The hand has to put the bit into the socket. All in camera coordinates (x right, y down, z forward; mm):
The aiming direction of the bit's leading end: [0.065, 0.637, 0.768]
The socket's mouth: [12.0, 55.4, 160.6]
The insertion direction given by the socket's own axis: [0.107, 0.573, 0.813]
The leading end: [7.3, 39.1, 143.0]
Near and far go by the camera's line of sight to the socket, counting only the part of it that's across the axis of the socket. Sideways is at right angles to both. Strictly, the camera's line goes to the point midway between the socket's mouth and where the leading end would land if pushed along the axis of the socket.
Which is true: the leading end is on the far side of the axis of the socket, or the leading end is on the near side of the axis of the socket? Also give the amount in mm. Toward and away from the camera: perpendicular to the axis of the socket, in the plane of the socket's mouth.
3.4 mm to the far side
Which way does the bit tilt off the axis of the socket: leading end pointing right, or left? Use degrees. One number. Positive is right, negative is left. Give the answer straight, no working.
-3
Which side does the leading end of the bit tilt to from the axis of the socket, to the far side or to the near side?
near side
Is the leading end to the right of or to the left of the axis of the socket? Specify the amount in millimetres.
1.7 mm left
